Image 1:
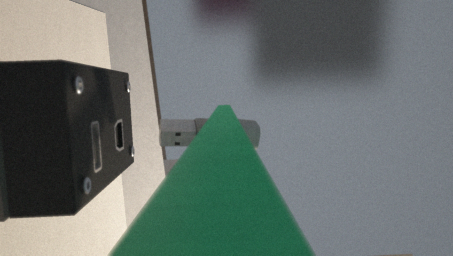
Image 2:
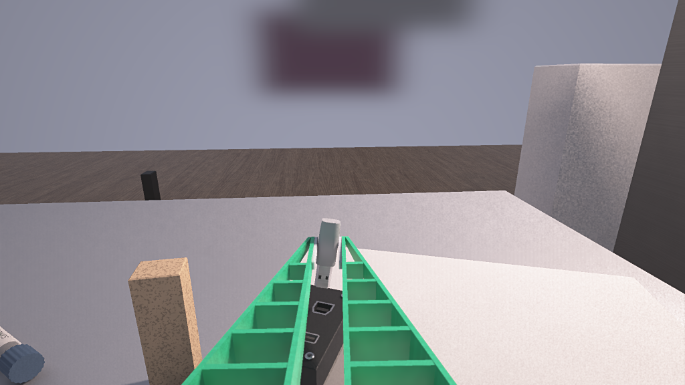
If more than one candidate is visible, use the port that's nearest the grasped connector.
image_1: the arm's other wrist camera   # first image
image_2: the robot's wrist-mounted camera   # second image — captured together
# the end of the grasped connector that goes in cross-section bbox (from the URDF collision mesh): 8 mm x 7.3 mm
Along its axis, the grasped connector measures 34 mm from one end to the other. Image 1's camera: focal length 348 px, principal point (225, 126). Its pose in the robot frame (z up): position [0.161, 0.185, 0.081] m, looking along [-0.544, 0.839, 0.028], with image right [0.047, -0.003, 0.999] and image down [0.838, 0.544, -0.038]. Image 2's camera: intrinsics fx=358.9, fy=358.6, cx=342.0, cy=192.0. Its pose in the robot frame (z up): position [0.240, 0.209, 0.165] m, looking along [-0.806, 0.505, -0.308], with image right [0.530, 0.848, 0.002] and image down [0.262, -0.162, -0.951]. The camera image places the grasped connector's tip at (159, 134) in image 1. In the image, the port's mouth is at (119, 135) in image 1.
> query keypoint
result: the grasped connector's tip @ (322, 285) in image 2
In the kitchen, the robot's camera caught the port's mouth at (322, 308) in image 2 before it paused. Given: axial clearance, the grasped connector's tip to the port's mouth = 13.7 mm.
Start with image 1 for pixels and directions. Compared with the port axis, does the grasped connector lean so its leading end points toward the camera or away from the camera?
Toward

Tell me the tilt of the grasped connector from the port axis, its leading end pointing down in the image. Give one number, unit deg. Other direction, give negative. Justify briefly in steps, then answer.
Leading end at (159, 134)
30 mm back along its center line: (244, 134)
If it were straight, that would be at (247, 130)
The difference has a component of 4.1 px down in the image
At about 2.84 px/mm, that's 4.1 / 2.84 = 1.4 mm
Its rear end leans asin(1.4 / 30) = 3° that way, so its leading end points up in the image
=> -3

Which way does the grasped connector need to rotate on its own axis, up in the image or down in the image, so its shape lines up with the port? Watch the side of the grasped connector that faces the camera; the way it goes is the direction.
Up

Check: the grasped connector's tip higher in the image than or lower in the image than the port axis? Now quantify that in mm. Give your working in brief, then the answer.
Leading end at (159, 134), port at (119, 135)
Gap along the axis ≈ 13.7 mm
Pushed straight in, it lands at (119, 135)
Its miss has a component of 0.0 px up in the image
Scale that way ≈ 2.95 px/mm
Offset = 0.0 / 2.95 = 0.0 mm
=> 0.0 mm
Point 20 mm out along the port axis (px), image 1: (178, 133)
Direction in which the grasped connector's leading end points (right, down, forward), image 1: [-0.97, -0.01, -0.25]
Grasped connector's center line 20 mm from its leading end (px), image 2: (327, 248)
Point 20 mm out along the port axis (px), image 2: (321, 274)
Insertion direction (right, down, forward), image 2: [0.00, 0.95, 0.31]
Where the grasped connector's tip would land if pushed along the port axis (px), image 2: (322, 308)

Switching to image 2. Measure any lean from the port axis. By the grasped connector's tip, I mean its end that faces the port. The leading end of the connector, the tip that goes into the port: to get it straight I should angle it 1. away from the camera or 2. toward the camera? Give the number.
1

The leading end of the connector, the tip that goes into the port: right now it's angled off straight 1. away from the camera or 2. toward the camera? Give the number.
2

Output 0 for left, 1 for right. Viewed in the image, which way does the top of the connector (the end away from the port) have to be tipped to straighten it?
0
